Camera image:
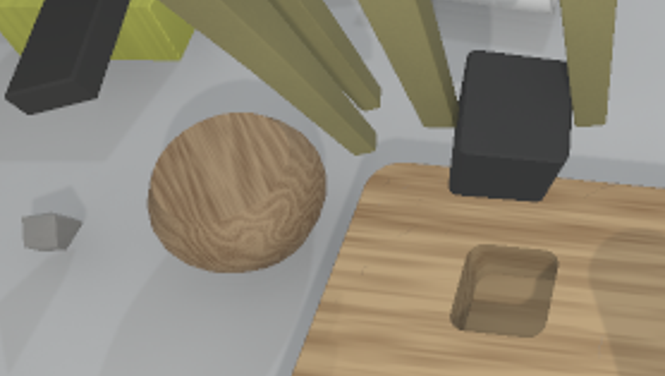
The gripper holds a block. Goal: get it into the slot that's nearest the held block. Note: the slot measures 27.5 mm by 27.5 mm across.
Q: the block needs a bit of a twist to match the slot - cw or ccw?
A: cw
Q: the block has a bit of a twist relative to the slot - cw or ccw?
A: ccw
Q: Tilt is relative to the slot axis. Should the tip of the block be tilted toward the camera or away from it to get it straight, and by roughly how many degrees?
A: Toward the camera, 22°
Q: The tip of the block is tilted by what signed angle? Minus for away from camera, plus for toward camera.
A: -22°
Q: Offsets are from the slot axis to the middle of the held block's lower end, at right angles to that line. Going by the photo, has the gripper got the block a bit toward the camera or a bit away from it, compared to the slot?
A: A bit toward the camera, 2 mm.
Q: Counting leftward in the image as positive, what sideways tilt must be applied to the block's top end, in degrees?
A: 9°
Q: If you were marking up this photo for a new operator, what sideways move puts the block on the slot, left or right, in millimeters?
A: Left, 7 mm
